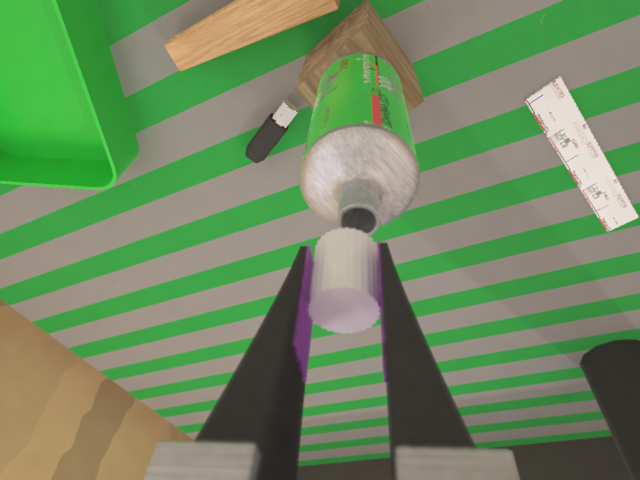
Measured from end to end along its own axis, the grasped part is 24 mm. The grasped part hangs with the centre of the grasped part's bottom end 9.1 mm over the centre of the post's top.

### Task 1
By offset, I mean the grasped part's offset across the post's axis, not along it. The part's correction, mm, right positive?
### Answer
3.8 mm
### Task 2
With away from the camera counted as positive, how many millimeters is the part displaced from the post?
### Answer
5.0 mm
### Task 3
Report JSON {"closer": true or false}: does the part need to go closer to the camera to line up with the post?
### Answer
{"closer": true}
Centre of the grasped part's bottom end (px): (346, 251)
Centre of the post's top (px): (358, 222)
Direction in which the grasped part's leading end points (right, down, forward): [0.07, -0.65, 0.75]
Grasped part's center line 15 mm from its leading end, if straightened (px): (344, 286)
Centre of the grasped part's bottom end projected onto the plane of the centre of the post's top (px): (346, 233)
